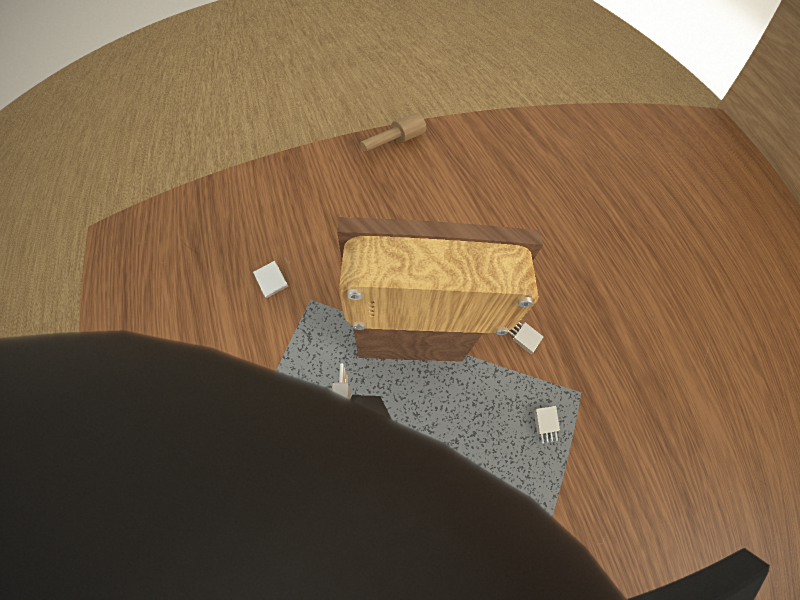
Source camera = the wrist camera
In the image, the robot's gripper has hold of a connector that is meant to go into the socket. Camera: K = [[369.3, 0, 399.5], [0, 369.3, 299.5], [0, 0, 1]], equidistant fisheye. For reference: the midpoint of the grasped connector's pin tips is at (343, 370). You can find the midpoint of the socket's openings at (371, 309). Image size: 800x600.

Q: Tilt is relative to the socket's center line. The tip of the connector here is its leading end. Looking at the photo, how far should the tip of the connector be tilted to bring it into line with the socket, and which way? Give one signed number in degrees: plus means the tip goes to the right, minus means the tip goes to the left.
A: 3°
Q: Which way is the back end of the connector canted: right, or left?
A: It's canted right.
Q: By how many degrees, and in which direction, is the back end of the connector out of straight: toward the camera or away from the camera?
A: 5°, toward the camera
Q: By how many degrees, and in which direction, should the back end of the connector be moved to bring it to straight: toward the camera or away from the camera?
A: 5°, away from the camera
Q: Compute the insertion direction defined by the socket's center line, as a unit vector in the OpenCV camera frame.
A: [0.02, -0.90, 0.44]
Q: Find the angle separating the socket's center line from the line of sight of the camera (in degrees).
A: 66°
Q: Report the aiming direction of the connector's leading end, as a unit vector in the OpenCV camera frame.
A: [-0.03, -0.86, 0.50]
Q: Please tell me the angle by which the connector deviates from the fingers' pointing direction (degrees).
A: 60°
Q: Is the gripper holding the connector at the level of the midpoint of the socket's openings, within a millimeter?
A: no
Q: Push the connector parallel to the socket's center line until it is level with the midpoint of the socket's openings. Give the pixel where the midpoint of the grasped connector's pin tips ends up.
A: (349, 307)
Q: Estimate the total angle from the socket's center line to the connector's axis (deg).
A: 5°
